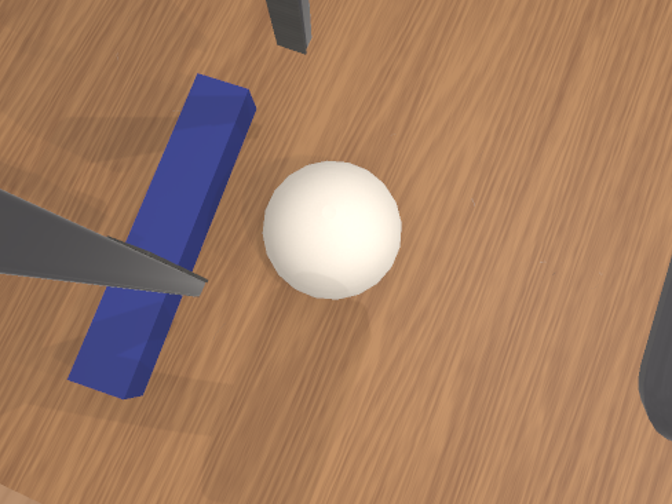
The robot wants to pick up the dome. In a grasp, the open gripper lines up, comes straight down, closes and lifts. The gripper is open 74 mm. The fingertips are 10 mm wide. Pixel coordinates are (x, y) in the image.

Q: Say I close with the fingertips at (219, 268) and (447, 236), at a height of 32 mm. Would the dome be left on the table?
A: Yes
